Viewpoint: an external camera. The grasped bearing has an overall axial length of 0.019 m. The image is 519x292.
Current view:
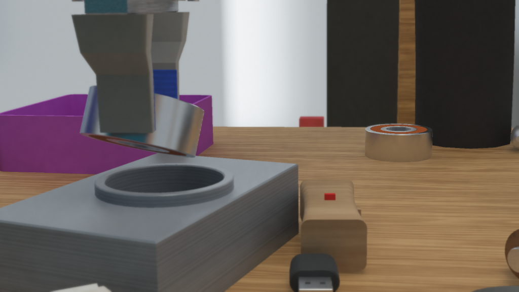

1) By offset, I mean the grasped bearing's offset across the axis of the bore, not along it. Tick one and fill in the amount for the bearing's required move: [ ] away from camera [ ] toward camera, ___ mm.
Toward camera, 4 mm
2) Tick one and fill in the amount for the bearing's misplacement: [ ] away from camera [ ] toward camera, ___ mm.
Away from camera, 4 mm
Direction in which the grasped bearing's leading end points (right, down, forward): [-0.19, 0.98, -0.10]
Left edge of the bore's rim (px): [104, 180]
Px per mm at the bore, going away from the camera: 0.6
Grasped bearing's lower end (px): [138, 145]
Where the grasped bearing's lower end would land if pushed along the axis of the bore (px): [139, 176]
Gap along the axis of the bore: 13 mm
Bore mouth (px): [164, 177]
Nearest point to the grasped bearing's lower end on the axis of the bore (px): [163, 146]
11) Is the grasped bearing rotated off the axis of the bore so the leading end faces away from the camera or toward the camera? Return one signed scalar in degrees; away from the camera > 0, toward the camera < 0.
-15
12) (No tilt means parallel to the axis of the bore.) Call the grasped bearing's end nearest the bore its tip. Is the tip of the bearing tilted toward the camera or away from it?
toward
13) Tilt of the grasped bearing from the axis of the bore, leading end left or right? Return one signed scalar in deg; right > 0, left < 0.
-14
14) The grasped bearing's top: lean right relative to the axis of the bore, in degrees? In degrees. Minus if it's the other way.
14
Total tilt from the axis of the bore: 20°
